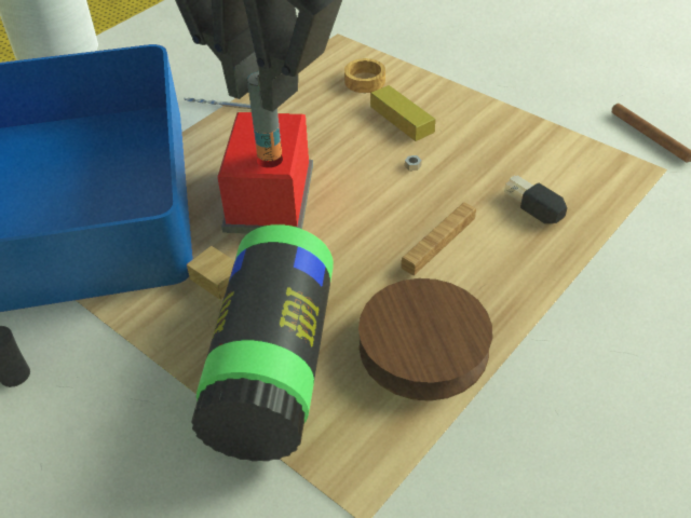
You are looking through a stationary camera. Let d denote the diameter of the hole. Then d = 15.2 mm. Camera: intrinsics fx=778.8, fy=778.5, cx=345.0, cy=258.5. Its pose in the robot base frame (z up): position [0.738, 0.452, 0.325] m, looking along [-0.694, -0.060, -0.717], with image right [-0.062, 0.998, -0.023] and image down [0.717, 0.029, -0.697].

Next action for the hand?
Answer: It's lined up and straight, so push it straight in.
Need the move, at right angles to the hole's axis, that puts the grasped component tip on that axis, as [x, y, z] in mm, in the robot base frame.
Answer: [0.0, -0.1, 0.0]
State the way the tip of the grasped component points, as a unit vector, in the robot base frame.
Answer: [0.00, 0.00, -1.00]
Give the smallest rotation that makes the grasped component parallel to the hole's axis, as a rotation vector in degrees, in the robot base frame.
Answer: [0, 0, 0]
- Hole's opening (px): (269, 159)
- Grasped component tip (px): (269, 153)
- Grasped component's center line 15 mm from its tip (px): (266, 132)
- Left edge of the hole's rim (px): (256, 160)
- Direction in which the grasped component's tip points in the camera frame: [0.03, 0.70, 0.72]
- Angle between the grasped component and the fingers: 0.2°
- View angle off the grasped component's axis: 52.3°
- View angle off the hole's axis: 51.8°
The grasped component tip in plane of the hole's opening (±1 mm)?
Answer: No
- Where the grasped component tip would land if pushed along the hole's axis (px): (270, 159)
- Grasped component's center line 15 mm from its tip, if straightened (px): (266, 132)
